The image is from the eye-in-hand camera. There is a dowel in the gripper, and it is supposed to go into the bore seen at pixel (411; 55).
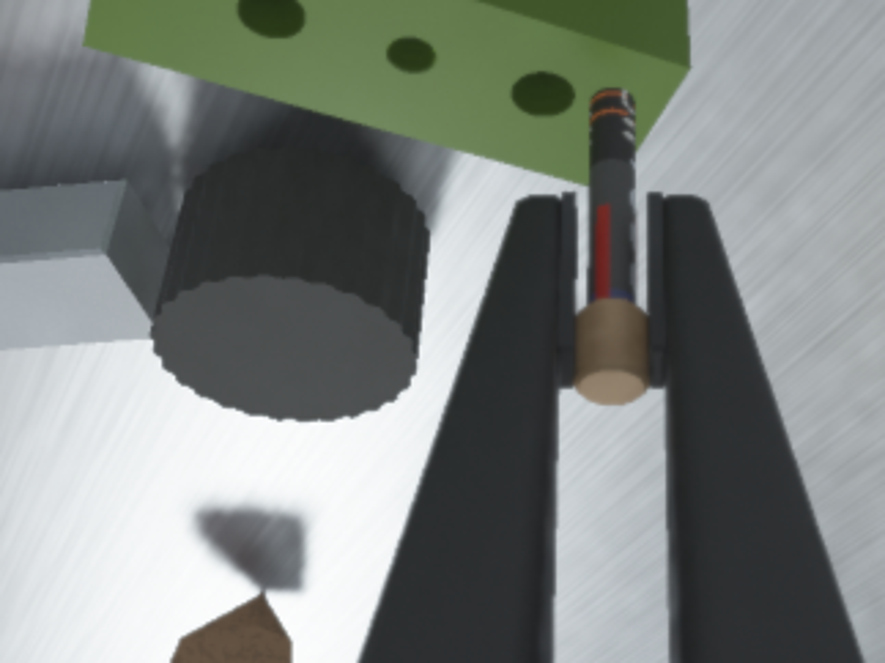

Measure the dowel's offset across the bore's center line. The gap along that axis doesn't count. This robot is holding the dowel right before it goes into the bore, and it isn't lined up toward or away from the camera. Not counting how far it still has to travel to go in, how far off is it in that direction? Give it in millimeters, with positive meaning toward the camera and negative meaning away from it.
-0.6 mm

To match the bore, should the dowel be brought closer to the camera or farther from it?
Closer

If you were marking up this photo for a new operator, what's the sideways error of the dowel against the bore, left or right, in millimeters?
Right, 22.9 mm

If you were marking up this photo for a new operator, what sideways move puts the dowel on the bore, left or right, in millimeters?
Left, 22.9 mm
